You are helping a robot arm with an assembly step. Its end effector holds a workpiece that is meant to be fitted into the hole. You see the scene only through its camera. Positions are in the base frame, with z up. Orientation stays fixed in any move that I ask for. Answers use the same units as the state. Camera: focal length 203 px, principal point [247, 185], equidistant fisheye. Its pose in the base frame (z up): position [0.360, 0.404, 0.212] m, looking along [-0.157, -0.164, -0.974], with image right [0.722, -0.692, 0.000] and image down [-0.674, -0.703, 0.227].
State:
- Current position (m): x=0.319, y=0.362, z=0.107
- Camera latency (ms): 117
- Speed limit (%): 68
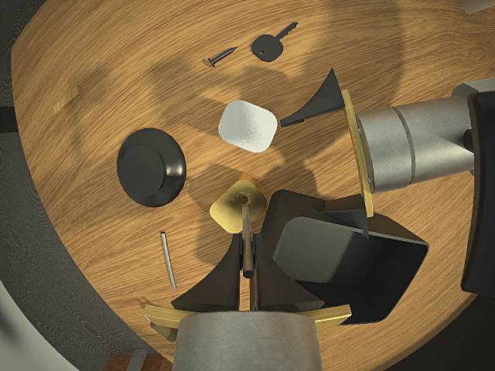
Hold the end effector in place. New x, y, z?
x=0.319, y=0.362, z=0.107
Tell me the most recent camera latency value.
117 ms
